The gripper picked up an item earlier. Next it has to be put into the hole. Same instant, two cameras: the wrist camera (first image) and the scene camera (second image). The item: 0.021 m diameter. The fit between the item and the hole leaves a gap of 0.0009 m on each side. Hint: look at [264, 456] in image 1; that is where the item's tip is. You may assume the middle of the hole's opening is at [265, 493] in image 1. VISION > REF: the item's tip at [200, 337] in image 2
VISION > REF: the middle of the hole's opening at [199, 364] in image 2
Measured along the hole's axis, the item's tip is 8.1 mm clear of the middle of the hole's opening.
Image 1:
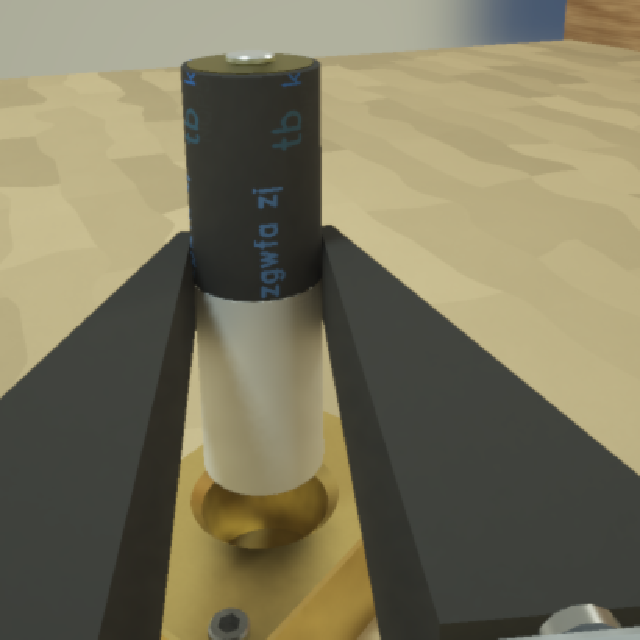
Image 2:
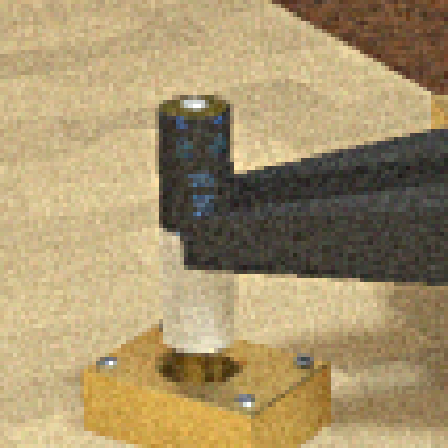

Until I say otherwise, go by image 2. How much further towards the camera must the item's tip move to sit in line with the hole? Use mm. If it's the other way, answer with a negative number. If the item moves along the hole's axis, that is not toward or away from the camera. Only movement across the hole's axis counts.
0
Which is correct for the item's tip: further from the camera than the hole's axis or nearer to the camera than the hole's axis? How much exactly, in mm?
0 mm
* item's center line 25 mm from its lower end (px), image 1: [260, 329]
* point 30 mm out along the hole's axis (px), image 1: [260, 344]
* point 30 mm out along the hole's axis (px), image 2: [196, 267]
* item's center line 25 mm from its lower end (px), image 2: [197, 256]
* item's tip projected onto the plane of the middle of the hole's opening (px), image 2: [200, 363]
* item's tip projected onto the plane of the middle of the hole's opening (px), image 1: [265, 494]
